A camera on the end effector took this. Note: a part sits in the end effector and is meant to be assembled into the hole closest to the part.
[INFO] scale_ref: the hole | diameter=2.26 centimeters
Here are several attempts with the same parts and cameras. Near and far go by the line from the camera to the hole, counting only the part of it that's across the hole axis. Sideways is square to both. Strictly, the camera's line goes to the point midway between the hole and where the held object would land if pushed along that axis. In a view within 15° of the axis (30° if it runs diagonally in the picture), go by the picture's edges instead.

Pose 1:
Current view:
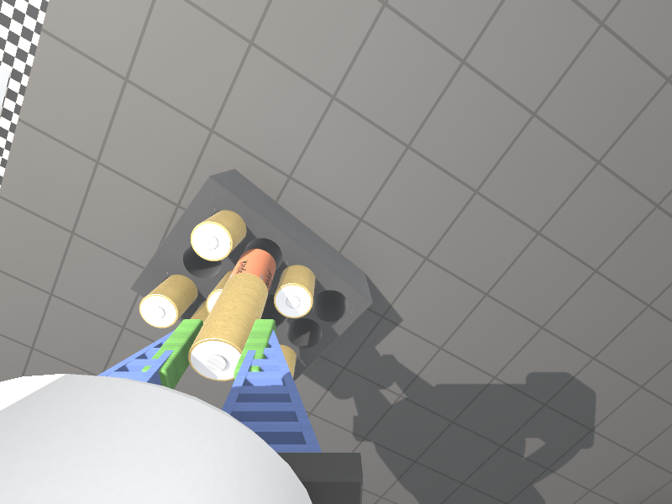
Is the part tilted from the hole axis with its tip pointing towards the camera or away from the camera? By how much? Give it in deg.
Towards, 6°
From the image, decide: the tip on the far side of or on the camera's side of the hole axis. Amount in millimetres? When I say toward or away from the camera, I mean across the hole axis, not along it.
Far side, 3 mm
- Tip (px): (257, 265)
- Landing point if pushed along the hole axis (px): (260, 259)
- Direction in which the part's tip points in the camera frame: [-0.01, -0.43, 0.90]

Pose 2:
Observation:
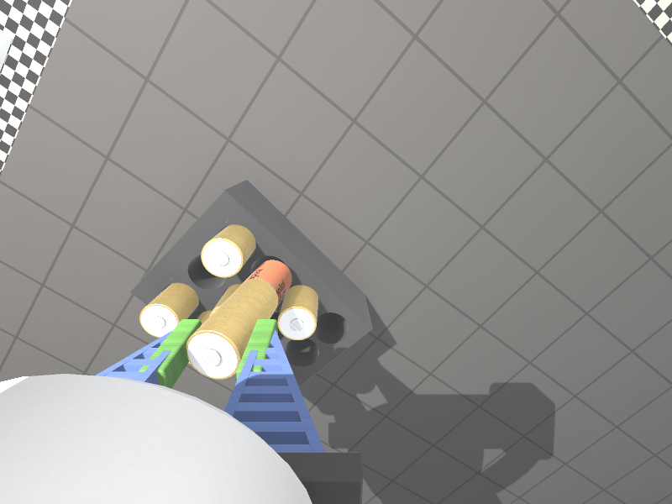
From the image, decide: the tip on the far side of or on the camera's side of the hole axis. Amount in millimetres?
Camera's side, 2 mm
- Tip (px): (274, 276)
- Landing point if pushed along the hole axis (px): (275, 273)
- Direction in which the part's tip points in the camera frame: [0.15, -0.30, 0.94]
